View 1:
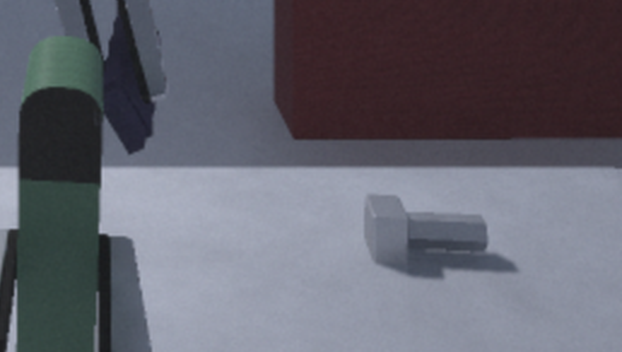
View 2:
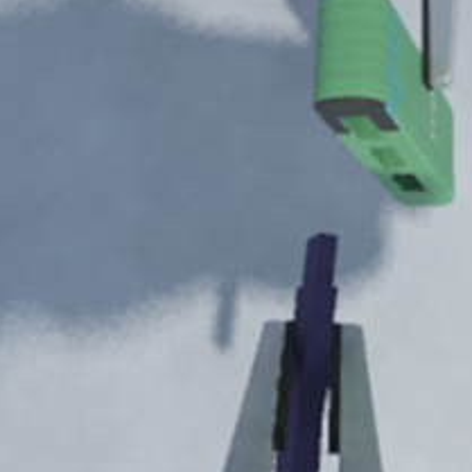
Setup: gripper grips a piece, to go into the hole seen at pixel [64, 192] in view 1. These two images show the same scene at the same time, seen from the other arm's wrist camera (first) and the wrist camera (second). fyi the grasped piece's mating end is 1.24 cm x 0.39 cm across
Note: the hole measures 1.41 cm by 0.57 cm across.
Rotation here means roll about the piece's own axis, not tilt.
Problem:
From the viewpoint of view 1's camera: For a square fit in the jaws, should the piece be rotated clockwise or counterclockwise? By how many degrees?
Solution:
Clockwise, 14°
